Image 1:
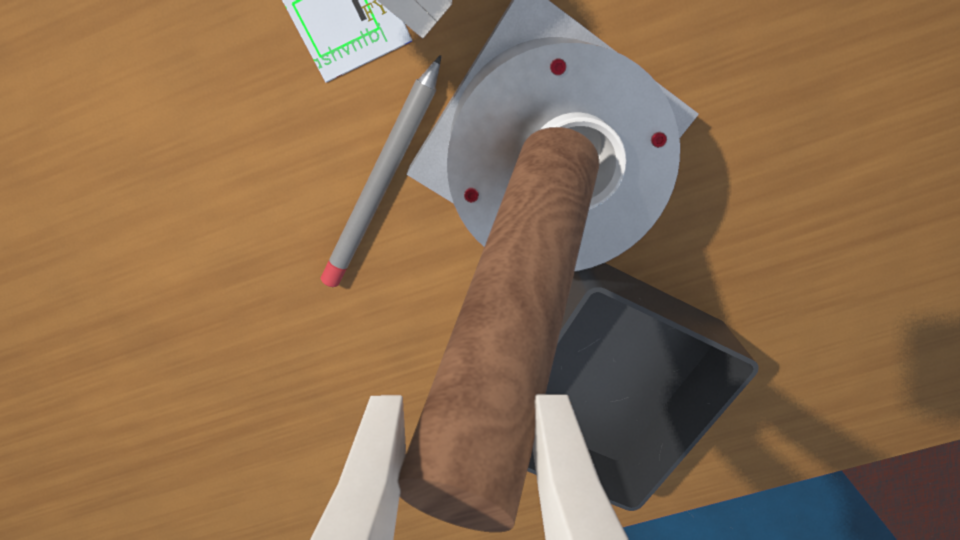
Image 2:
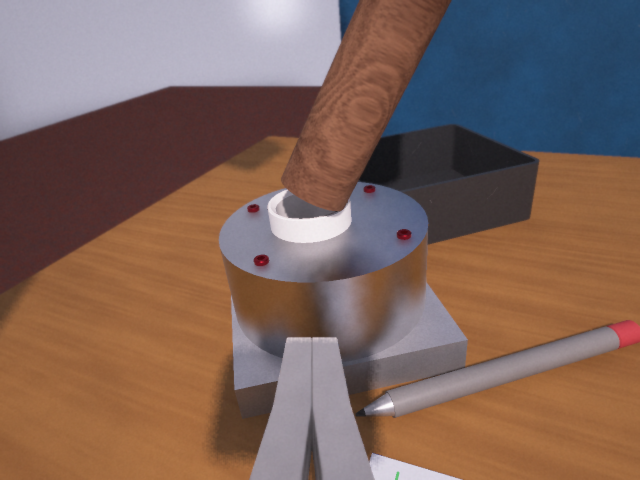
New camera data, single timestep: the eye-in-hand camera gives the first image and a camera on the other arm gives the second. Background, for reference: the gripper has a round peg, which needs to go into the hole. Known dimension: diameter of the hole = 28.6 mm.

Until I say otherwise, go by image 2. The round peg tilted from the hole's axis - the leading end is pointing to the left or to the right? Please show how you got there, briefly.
Leading end at [313, 192]
50 mm back along its center line: [371, 70]
If it were straight, that would be at [298, 58]
The difference has a component of 72.5 px to the right
At about 2.87 px/mm, that's 72.5 / 2.87 = 25.3 mm
Its rear end leans asin(25.3 / 50) = 30° that way, so its leading end points to the left
Answer: left
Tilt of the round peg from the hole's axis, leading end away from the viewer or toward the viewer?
toward
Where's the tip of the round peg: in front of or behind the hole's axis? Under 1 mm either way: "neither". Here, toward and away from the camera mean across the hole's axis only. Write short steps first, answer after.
Image 2: leading end at [313, 192], hole at [308, 200]
Image 1: leading end at [559, 160], hole at [578, 166]
Let g be the gap along the axis, d the offset away from image 2's camera, and s the offset to the right in image 2
s ≈ 2.2 mm
In image 2 it looks 3.0 mm out along the axis: 0.91 g + 0.42 d = 3.0
In image 1 it looks -5.6 mm out along the axis: 0.31 g + 0.93 d + 0.21 s = -5.6
Solving: g = 7.5 mm, d = -9.0 mm
Answer: in front
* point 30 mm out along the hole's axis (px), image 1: [594, 190]
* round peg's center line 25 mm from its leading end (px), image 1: [544, 208]
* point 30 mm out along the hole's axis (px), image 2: [300, 131]
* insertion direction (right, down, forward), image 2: [0.09, 0.86, 0.50]
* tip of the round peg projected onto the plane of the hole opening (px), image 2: [314, 209]
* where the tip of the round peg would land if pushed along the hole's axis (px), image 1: [556, 155]
